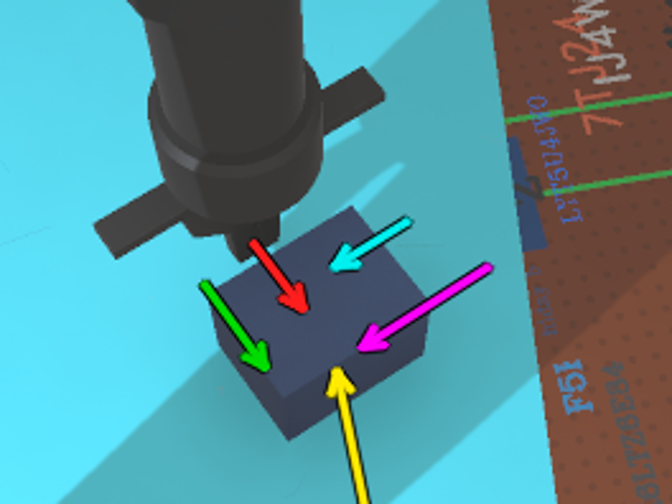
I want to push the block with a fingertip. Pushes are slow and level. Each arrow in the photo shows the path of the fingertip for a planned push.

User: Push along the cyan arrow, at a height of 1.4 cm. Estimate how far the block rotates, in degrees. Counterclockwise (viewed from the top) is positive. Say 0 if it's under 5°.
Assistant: 21
